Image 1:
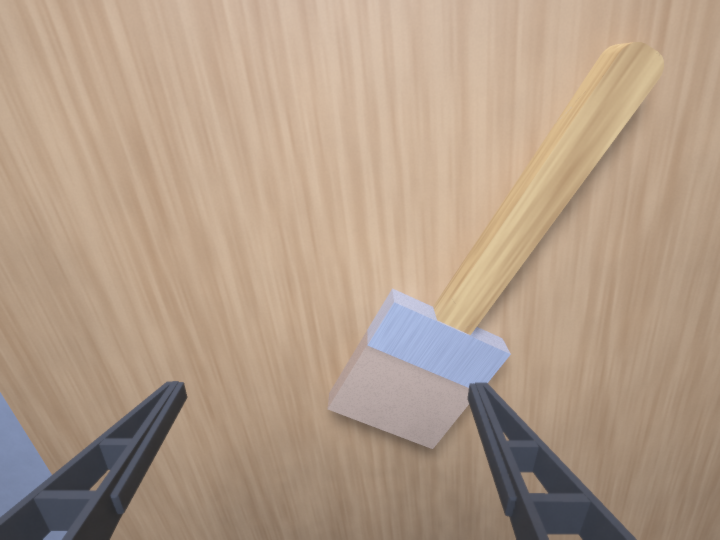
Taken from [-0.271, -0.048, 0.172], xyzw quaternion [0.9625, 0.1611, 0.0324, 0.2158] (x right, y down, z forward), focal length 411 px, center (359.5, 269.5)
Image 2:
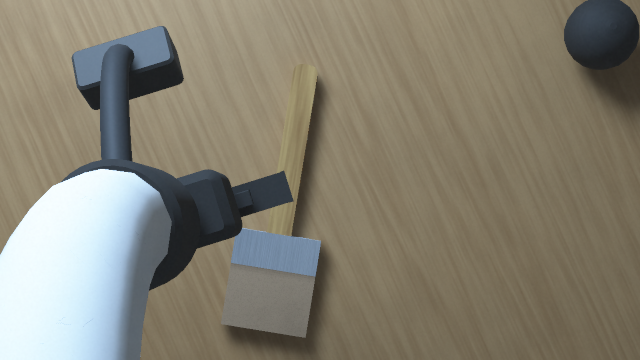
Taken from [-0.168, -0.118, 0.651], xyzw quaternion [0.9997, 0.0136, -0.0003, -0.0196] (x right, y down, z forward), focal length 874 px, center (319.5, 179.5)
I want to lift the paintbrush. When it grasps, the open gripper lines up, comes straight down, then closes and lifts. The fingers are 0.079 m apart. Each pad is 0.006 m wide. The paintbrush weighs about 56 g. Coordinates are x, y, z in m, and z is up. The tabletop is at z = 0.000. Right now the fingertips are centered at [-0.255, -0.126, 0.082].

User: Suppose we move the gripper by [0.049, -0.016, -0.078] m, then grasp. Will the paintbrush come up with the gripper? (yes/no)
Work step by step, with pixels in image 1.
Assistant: Open fingertips: [346, 329] and [510, 329]
Their height above the table: 0.004 m
Way in: clear.
The fingers overlap it by 0.009 m from their tips.
Width at the pads: 0.048 m
Once gripped, the pads press on it about 25° from head-on.
Weight: about 56 g
Center of mass: [452, 320], 0.010 m horizontally from the middle of where it's gripped
The pads can hold that.
Answer: yes
